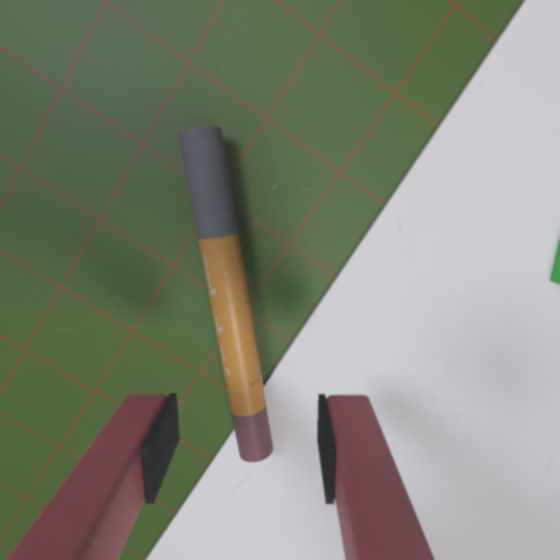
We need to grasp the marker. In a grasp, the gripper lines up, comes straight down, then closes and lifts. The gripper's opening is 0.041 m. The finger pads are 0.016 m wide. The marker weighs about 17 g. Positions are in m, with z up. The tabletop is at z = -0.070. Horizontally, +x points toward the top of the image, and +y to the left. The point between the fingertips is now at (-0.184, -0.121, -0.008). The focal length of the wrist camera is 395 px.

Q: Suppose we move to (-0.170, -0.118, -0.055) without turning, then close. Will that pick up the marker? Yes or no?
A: No
